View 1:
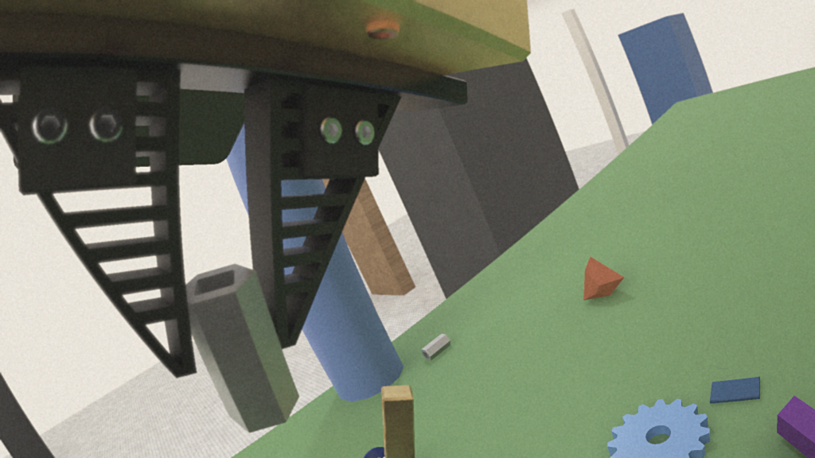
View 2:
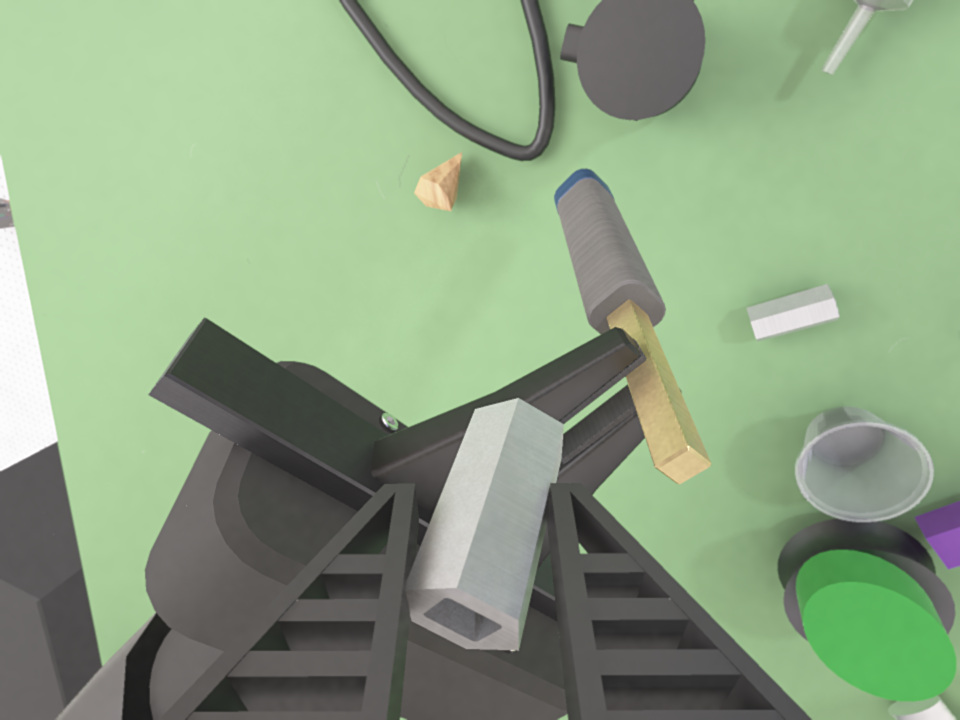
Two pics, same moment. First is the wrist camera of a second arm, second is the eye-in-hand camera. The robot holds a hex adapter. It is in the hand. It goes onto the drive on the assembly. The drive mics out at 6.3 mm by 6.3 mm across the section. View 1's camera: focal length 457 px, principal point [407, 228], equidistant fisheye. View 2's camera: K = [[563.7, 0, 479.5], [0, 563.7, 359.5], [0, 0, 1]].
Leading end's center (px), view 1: [264, 408]
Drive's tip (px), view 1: [396, 391]
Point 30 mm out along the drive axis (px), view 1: [392, 247]
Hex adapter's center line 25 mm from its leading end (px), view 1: [218, 292]
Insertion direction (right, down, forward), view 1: [0.02, 0.99, 0.11]
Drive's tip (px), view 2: [683, 467]
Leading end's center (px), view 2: [519, 432]
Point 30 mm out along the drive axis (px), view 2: [762, 677]
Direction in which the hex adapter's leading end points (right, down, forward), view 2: [0.27, -0.64, 0.72]
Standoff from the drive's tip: 1.9 mm
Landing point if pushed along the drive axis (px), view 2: [518, 422]
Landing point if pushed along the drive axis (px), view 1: [266, 417]
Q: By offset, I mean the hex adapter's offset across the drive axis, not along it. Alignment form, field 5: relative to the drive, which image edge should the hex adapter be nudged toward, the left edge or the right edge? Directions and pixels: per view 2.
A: Right edge
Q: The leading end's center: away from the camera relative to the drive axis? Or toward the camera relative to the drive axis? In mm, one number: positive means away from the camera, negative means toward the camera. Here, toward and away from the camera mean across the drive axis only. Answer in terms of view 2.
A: -16.4
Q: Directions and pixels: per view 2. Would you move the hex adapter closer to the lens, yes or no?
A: No
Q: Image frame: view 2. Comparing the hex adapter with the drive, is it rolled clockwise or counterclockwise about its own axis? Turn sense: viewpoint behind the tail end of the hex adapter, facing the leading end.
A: Counterclockwise
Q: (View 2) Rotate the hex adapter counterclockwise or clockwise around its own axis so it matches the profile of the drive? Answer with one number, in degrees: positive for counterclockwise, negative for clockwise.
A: -14
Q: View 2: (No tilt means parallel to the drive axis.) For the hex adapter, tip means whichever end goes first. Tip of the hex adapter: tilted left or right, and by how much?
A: Right by 16°
